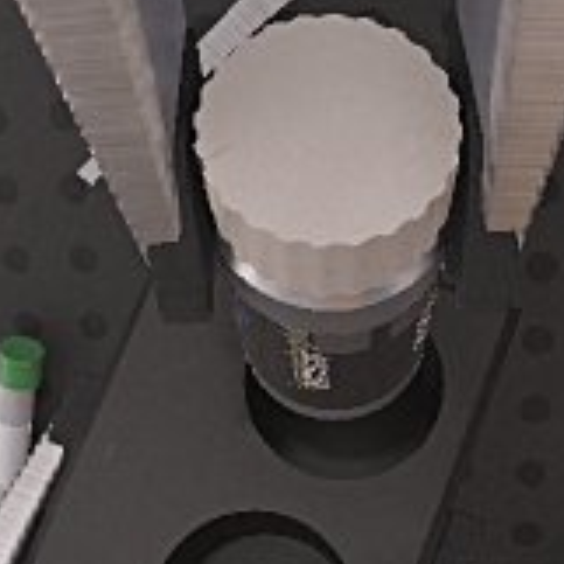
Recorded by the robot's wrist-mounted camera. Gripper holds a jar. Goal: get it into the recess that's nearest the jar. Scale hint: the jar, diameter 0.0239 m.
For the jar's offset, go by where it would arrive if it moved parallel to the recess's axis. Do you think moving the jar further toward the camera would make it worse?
No

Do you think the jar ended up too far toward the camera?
No

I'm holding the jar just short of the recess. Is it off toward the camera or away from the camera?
It's off away from the camera.

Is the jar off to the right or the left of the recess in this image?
The left

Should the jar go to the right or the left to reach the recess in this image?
The right

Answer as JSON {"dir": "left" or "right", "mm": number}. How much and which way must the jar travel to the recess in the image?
{"dir": "right", "mm": 1.2}
